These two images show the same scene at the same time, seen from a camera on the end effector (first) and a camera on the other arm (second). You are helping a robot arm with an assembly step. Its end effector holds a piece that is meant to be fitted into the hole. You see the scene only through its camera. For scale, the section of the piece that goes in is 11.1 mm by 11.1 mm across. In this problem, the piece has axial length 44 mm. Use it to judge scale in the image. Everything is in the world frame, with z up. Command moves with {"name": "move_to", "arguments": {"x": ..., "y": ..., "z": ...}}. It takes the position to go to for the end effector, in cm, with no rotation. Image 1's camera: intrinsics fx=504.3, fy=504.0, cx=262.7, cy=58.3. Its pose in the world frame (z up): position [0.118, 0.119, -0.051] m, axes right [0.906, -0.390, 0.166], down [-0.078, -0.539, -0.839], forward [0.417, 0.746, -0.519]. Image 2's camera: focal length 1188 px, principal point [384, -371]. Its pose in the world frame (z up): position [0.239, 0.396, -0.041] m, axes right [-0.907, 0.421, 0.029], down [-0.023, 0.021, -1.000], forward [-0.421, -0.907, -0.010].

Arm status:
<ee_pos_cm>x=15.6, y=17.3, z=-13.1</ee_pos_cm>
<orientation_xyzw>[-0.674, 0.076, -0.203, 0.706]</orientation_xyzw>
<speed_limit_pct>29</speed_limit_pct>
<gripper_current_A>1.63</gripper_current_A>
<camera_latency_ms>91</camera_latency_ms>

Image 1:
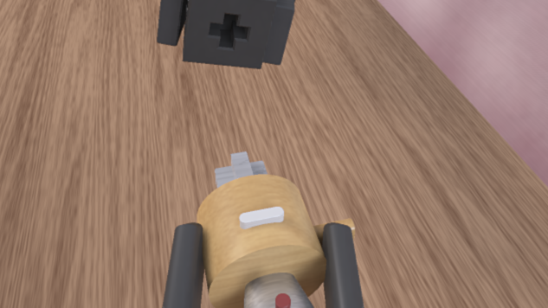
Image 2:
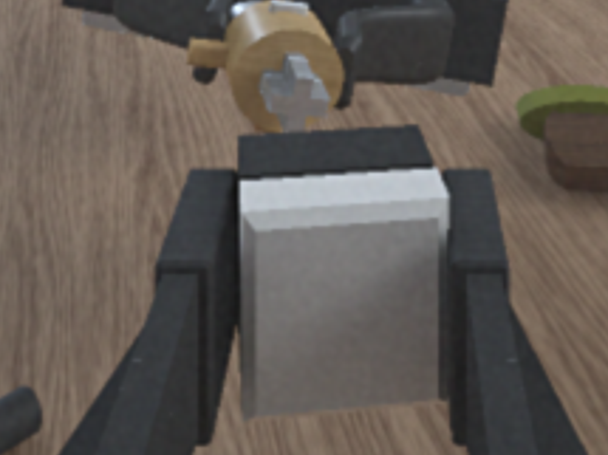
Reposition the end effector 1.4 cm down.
{"name": "move_to", "arguments": {"x": 15.6, "y": 17.3, "z": -14.5}}
